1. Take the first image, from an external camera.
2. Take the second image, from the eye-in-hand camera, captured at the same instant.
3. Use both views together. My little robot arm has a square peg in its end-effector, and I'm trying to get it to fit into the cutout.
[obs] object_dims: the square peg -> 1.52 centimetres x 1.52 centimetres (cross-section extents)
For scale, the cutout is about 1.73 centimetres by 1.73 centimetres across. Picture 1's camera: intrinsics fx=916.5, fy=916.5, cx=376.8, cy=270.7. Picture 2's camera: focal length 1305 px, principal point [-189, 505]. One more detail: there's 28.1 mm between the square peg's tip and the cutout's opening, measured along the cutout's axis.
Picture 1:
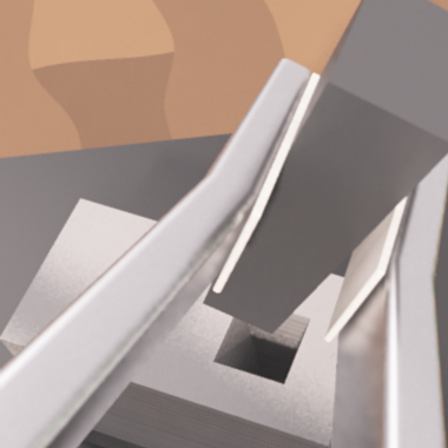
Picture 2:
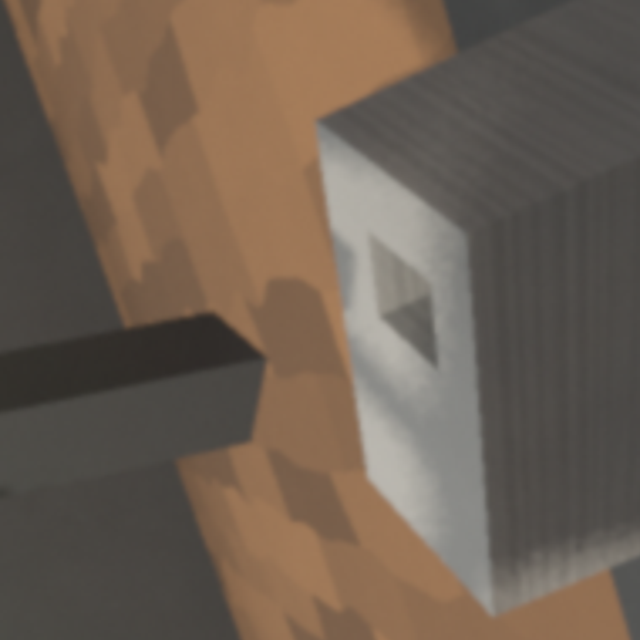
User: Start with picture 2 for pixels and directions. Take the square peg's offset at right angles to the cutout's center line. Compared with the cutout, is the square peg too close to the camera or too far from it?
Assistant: Too close

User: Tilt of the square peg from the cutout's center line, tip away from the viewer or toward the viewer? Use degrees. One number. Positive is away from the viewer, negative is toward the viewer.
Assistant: 17.5

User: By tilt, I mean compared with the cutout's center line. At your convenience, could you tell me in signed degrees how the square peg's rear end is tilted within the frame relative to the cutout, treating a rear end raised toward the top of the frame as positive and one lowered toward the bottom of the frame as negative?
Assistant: +11.2°

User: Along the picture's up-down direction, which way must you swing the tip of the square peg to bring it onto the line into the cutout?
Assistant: Upward

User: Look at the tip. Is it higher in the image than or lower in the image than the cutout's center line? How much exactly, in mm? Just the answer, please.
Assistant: 0.1 mm higher

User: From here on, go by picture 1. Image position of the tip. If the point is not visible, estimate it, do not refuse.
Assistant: [251, 285]

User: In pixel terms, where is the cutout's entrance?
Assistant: [262, 339]

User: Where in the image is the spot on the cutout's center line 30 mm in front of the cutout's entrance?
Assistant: [248, 278]

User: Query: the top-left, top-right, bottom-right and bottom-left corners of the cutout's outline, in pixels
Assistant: [242, 297], [311, 318], [284, 384], [213, 361]

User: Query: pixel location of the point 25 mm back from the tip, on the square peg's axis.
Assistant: [278, 249]

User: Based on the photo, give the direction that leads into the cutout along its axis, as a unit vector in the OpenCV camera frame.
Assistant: [-0.02, 0.48, 0.88]

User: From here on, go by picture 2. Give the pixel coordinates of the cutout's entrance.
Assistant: [402, 300]

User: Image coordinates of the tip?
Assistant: [232, 376]

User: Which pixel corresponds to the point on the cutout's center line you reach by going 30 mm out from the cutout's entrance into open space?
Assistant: [220, 382]

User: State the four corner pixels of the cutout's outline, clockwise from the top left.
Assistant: [367, 229], [430, 282], [438, 372], [378, 316]

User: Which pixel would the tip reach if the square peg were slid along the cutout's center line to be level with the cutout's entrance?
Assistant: [404, 298]

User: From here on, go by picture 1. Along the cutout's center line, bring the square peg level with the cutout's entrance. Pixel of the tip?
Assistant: [264, 342]
